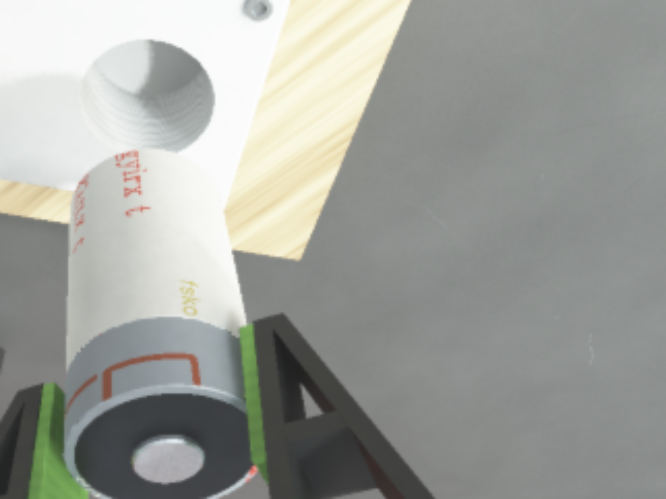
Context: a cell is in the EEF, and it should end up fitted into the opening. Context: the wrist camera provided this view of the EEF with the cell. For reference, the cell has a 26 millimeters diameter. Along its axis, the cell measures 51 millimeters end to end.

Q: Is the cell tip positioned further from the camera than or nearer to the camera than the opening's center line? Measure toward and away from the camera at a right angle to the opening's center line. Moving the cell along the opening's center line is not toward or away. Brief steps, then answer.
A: Leading end at (145, 212), opening at (147, 102)
Gap along the axis ≈ 32.2 mm
Pushed straight in, it lands at (151, 111)
Its miss has a component of 8.6 px further from the camera
Scale that way ≈ 4.35 px/mm
Offset = 8.6 / 4.35 = 2.0 mm
Answer: further

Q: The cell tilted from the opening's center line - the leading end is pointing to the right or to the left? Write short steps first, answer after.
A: Leading end at (145, 212)
50 mm back along its center line: (167, 454)
If it were straight, that would be at (132, 461)
The difference has a component of 34.4 px to the right
At about 7.95 px/mm, that's 34.4 / 7.95 = 4.3 mm
Its tail end leans asin(4.3 / 50) = 5° that way, so its leading end points to the left
Answer: left

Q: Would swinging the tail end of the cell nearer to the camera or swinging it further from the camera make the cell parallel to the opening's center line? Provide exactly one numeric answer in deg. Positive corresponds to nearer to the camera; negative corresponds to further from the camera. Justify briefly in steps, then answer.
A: If it were straight, the cell would be seen about 39° from end-on
It's seen about 37° from end-on
Its tail end leans 39 - 37 = 2° nearer to the camera, so its leading end points further from the camera
Answer: -2

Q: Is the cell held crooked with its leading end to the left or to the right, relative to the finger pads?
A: left
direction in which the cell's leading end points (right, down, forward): [-0.07, -0.67, 0.74]
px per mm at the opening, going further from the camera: 4.4
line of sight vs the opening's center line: 31°
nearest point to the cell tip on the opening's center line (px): (141, 202)
